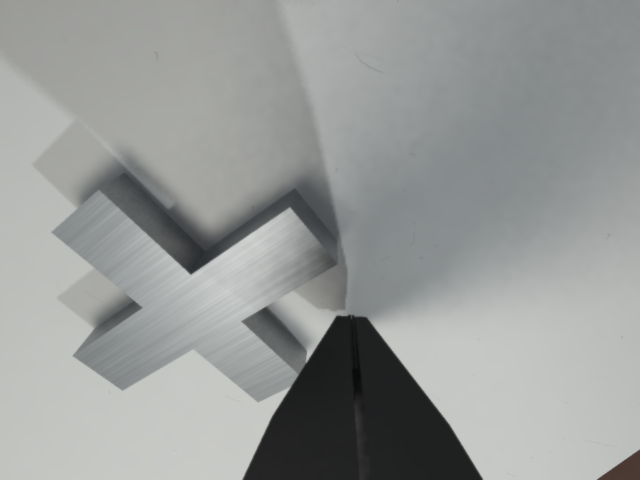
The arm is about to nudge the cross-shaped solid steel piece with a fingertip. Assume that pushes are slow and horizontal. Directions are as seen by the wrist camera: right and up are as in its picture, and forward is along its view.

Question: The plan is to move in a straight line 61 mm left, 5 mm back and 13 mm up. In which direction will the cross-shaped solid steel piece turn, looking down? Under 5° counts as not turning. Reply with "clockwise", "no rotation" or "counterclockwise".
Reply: no rotation

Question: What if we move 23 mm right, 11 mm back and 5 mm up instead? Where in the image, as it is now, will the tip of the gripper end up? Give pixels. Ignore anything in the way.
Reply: (419, 323)

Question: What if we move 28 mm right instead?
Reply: (426, 331)

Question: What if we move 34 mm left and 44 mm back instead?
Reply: (229, 375)

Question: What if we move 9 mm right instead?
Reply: (374, 331)

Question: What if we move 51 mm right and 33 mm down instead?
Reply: (488, 422)
